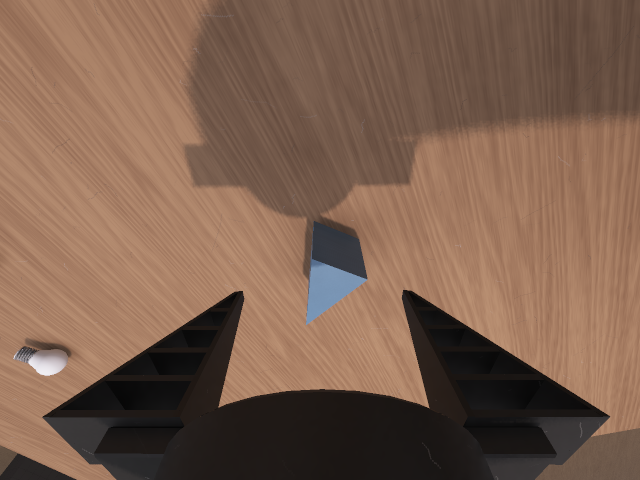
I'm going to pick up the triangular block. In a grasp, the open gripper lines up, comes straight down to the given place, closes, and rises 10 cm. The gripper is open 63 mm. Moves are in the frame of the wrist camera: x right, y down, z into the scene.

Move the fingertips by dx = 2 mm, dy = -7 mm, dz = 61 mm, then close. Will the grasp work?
Yes.

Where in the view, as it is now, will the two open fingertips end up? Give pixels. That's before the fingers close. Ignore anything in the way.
[273, 264] and [376, 264]

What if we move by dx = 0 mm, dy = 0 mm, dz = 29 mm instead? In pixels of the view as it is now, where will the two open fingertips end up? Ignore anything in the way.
[259, 283] and [385, 283]

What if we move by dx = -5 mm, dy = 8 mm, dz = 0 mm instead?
[231, 316] and [389, 315]

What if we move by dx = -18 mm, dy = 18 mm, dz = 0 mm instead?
[198, 339] and [357, 338]
